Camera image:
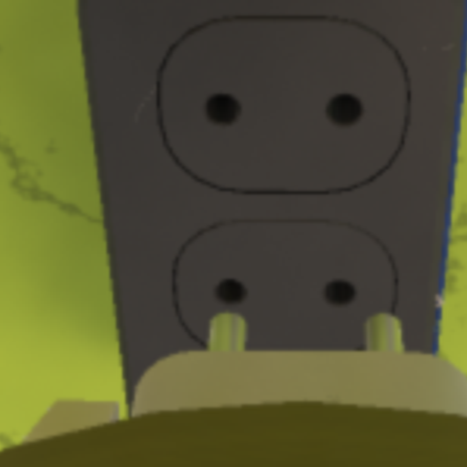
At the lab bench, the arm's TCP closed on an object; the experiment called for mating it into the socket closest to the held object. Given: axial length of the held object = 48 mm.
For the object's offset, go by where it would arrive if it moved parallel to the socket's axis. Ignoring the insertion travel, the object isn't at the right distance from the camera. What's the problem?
It's too far from the camera.
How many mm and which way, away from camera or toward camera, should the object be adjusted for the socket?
6.8 mm toward the camera.
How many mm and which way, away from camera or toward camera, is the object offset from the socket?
6.8 mm away from the camera.
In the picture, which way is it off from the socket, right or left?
right
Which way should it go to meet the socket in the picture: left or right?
Left
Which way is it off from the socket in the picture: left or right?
Right
